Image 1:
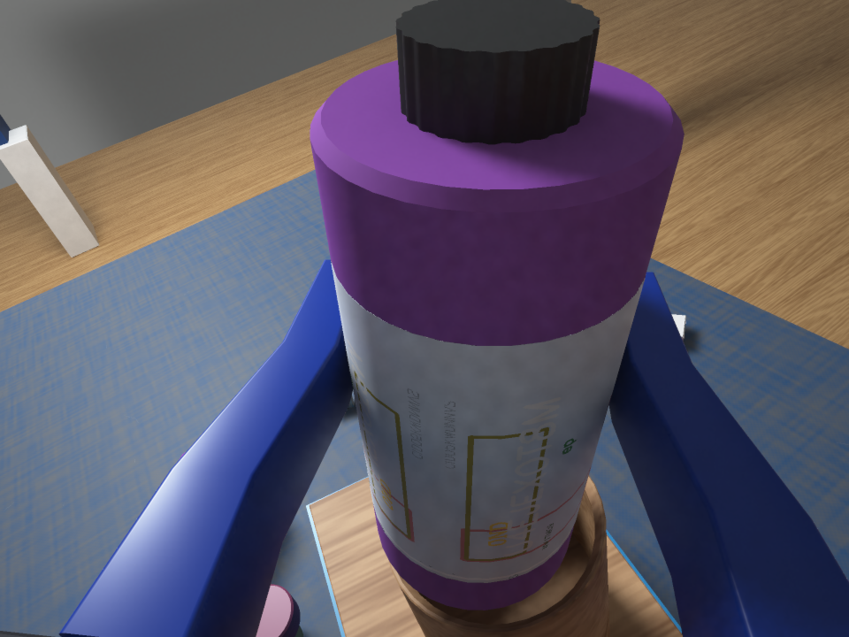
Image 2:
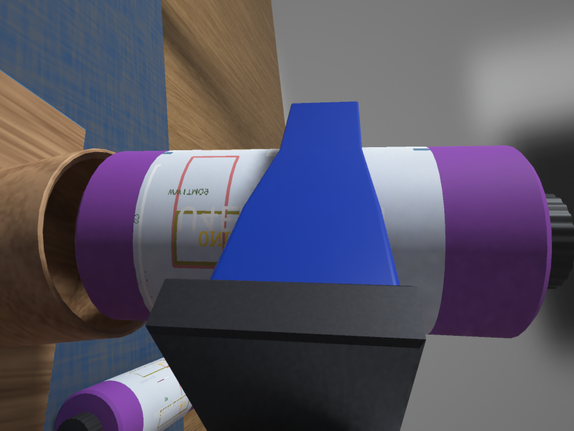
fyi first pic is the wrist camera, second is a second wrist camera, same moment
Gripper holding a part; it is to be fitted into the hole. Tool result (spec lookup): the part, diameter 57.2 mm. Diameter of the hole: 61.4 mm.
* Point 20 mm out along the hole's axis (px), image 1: [481, 479]
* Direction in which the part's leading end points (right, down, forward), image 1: [0.03, 0.74, 0.67]
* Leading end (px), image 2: [126, 234]
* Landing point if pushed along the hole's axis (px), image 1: [476, 525]
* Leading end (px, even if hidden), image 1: [472, 513]
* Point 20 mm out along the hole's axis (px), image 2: [168, 233]

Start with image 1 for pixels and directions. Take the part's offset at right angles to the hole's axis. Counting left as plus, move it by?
-5.1 mm

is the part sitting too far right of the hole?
no
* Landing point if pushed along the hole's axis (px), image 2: [109, 237]
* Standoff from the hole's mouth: 6.9 mm

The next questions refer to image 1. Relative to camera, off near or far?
Near

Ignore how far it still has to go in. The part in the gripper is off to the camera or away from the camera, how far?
To the camera, 1.3 mm.
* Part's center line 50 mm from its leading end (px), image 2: [267, 236]

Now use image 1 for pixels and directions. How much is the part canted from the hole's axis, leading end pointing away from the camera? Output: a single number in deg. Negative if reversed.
+5

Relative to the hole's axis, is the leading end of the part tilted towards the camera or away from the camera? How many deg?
Away, 5°
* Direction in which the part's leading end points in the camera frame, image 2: [-0.99, -0.01, 0.14]
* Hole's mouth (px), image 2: [119, 240]
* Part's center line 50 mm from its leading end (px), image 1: [477, 406]

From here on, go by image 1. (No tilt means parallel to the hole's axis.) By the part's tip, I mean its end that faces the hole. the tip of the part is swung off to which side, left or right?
left

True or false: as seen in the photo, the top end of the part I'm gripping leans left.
False
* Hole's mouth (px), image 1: [491, 517]

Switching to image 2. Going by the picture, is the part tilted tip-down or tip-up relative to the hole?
tip-up

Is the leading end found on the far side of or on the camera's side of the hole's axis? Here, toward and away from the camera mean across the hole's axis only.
Camera's side

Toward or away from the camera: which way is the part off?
Toward the camera

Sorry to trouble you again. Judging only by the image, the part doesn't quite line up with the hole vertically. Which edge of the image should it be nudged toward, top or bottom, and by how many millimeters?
Bottom, 1.8 mm
